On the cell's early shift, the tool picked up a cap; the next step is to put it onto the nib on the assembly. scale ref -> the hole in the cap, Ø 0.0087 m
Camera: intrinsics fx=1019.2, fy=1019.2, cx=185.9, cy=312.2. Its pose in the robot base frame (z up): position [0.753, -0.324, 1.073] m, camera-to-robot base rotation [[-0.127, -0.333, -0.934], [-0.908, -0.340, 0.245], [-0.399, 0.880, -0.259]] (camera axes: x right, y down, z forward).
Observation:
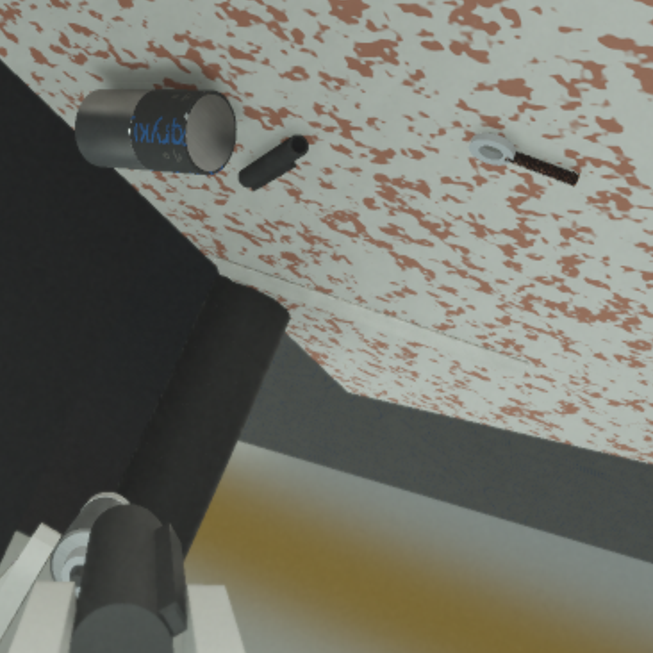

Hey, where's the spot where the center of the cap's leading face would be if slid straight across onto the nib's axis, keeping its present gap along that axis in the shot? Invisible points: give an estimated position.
[65, 602]
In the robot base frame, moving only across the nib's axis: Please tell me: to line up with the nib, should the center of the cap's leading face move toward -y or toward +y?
+y
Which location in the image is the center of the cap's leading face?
[127, 541]
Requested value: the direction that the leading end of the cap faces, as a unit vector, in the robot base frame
[-0.90, 0.31, -0.31]
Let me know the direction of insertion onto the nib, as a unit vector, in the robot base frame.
[-0.95, 0.23, -0.19]
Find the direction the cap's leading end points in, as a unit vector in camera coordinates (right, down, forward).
[-0.04, -0.08, 1.00]
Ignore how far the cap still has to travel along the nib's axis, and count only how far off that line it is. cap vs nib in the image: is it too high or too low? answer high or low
high
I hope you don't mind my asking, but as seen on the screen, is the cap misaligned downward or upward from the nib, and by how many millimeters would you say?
Upward, 9 mm
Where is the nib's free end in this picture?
[76, 581]
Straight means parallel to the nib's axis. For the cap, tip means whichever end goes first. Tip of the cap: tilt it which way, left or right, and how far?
2° to the right
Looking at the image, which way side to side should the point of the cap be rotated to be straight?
Right
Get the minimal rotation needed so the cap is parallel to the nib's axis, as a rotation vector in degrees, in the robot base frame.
[1, 7, 5]
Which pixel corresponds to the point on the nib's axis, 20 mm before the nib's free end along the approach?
[63, 605]
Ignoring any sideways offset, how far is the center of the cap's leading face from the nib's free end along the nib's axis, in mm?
Can't tell exactly when looking along the axis: roughly 5 to 24 mm. A side view would settle it.
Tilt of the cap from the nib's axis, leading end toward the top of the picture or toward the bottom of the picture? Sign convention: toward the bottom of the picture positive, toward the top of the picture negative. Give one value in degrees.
-9
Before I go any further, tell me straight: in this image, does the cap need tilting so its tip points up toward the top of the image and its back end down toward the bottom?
No
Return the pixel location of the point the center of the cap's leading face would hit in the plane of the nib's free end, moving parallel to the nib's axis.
[131, 526]
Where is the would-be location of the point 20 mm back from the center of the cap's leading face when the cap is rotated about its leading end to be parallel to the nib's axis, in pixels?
[120, 562]
